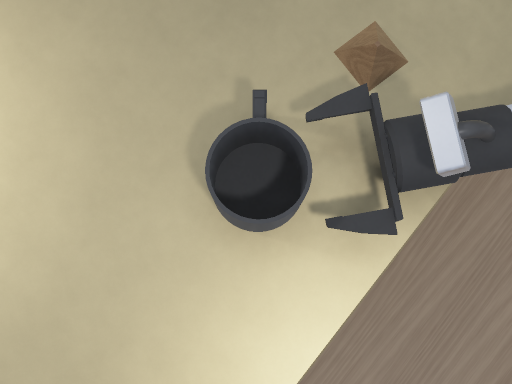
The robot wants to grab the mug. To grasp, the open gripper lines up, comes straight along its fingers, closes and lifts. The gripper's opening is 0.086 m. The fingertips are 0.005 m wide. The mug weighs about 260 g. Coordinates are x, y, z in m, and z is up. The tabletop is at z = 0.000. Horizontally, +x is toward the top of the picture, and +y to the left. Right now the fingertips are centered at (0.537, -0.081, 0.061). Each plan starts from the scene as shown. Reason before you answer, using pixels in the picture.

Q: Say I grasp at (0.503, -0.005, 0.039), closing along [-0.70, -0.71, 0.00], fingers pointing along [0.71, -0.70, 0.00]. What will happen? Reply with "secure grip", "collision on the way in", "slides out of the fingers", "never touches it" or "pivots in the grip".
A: Open fingertips: (194, 178) and (263, 246)
Their height above the table: 0.039 m
Way in: clear.
The fingers overlap it by 0.004 m from their tips.
They meet a corner or a slope.
That's too steep for friction to hold.
Answer: slides out of the fingers

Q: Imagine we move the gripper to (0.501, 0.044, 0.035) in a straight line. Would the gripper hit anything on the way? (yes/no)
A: Path of the gripper's tip: (315, 170) to (173, 215)
Height above the table: 0.061 m to 0.035 m
After 0.027 m, a finger hits the mug at (277, 130).
Answer: yes

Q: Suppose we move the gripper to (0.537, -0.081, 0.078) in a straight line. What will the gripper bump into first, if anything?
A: Path of the gripper's tip: (315, 170) to (317, 167)
Height above the table: 0.061 m to 0.078 m
Nothing is in the way.
Answer: Nothing
